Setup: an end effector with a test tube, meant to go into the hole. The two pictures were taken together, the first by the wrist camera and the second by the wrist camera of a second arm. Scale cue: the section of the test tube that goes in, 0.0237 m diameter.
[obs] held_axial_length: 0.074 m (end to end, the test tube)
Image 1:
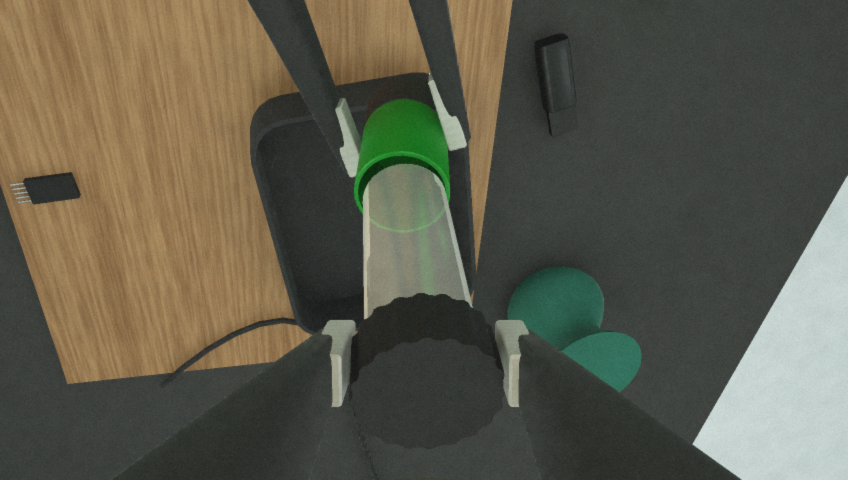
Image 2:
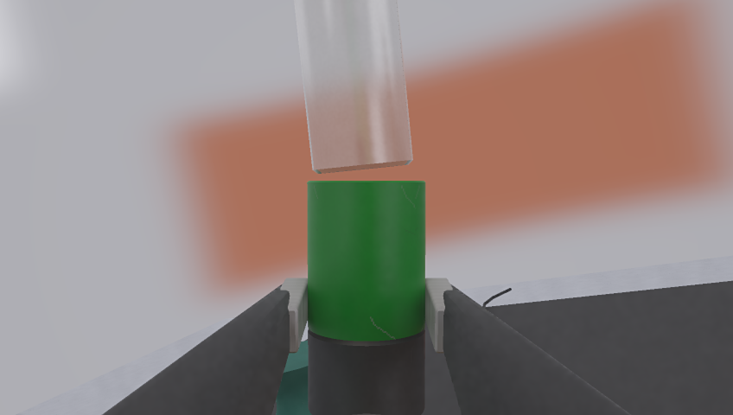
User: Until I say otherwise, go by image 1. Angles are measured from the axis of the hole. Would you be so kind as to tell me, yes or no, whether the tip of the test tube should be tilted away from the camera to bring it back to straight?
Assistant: No

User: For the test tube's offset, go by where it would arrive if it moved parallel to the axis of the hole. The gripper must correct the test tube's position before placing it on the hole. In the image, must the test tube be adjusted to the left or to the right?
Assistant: To the left

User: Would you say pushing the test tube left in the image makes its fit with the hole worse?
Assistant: No

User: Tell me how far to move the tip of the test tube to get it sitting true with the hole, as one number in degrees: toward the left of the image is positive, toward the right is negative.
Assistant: -5°
